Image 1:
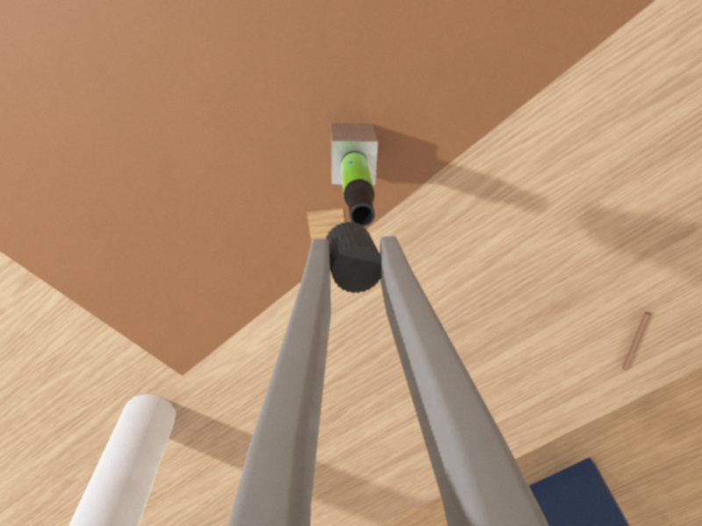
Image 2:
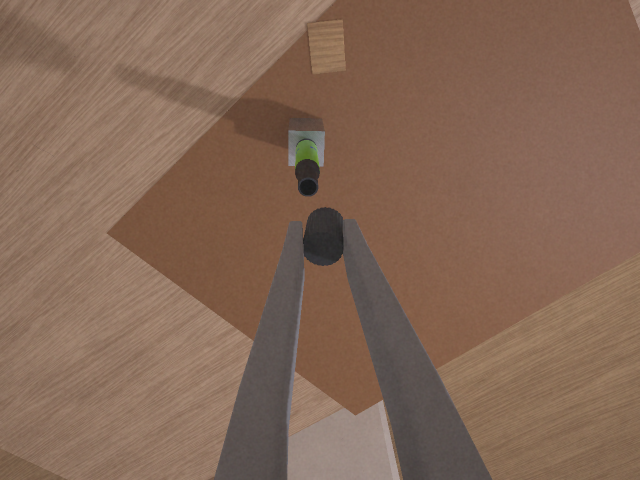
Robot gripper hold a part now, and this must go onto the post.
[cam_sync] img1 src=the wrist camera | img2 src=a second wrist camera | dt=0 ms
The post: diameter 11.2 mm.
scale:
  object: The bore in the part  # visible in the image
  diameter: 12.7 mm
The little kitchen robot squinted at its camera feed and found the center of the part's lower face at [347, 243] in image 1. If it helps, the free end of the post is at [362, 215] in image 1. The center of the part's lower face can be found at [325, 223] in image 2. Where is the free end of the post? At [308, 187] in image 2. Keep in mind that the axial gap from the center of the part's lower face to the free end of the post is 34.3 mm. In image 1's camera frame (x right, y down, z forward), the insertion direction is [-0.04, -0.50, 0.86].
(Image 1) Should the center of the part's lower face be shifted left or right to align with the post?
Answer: Right
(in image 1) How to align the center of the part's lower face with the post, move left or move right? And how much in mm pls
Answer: 7.0 mm right
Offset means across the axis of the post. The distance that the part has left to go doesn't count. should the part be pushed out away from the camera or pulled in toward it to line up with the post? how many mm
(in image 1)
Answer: pushed out away from the camera, 5.1 mm
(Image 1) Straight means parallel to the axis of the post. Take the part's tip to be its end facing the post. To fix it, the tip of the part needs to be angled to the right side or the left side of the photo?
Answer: It needs to be angled to the right side.
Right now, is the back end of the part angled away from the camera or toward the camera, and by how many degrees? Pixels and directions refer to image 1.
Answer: Toward the camera, 2 degrees
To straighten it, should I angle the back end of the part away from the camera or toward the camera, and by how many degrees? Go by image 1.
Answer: Away from the camera, 2 degrees
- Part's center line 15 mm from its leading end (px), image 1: [354, 261]
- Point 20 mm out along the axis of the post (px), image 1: [365, 236]
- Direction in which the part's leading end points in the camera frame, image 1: [-0.16, -0.44, 0.88]
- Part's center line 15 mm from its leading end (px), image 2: [323, 241]
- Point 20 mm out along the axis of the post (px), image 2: [308, 202]
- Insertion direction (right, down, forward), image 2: [-0.04, -0.50, 0.86]
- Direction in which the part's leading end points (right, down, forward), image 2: [0.08, -0.55, 0.83]
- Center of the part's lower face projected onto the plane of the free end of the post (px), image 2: [322, 194]
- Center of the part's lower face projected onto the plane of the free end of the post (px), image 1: [344, 206]
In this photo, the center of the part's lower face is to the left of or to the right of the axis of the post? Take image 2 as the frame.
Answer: Right
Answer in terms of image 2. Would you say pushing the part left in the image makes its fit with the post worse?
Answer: No
